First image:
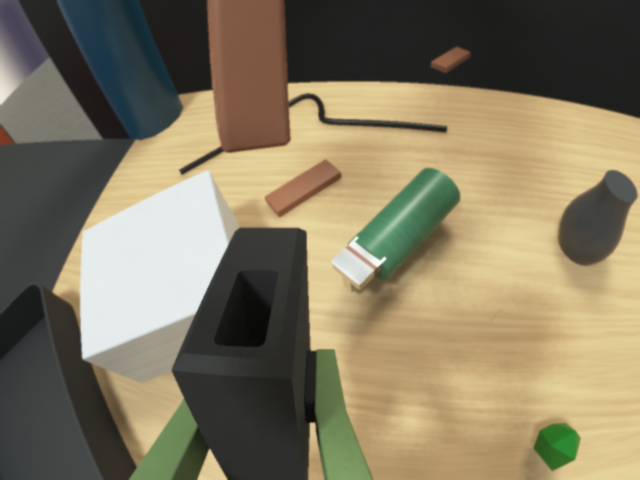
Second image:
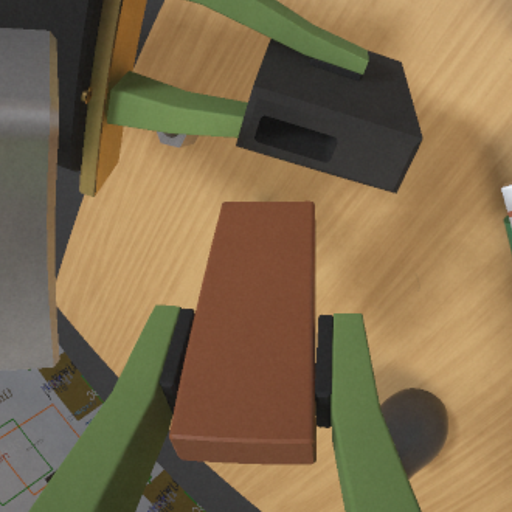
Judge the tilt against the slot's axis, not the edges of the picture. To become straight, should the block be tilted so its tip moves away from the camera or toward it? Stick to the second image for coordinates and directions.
It should be tilted so its tip moves toward the camera.

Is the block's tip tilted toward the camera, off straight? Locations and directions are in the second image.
No.

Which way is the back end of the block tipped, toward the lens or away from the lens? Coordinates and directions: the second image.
Toward the lens

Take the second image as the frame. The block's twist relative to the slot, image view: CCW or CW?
CCW

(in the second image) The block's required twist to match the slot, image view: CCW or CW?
CW

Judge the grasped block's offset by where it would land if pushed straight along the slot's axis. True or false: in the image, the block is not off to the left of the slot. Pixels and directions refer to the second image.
False

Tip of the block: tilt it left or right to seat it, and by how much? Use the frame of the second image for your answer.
Right by 2°

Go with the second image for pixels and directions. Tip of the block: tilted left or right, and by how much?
Left by 2°

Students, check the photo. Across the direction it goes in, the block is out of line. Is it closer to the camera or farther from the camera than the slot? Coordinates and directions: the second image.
Farther

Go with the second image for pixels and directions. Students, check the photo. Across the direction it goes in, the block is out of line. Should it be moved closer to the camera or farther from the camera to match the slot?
Closer

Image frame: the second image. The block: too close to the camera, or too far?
Too far
